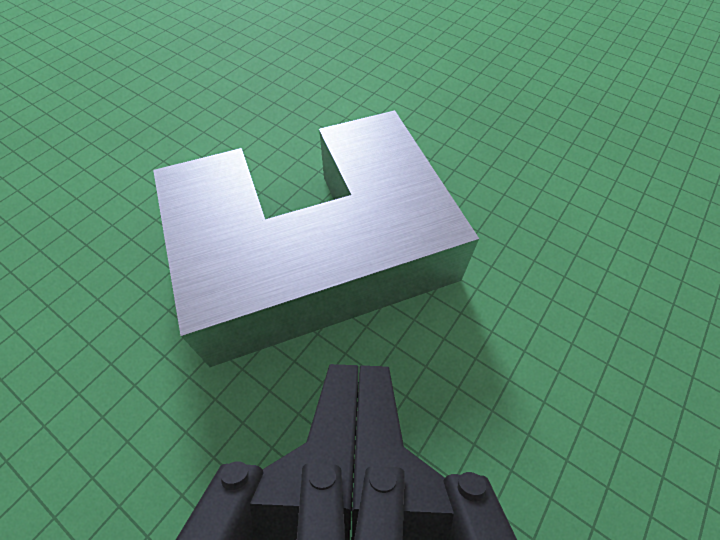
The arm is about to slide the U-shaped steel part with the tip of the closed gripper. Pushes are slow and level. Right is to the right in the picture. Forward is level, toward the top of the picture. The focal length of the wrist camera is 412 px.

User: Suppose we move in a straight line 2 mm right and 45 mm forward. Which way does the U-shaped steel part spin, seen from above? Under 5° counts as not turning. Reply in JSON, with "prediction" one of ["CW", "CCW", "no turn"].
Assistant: {"prediction": "CCW"}

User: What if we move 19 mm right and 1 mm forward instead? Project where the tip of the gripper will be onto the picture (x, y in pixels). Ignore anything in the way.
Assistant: [431, 380]

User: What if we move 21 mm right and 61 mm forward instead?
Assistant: [421, 203]

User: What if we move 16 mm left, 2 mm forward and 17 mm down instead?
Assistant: [305, 393]

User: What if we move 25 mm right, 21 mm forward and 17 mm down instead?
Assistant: [435, 334]
